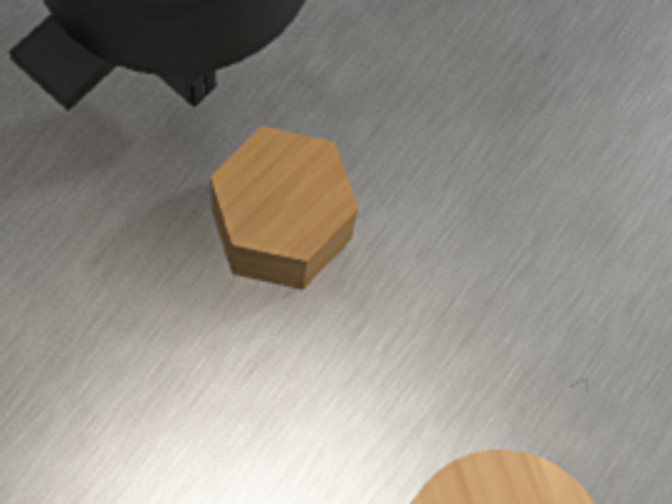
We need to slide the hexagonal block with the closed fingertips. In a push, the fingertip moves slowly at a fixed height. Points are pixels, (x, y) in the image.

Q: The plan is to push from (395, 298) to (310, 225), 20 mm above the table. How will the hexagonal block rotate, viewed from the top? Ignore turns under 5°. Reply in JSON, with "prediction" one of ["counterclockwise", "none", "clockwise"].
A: {"prediction": "none"}
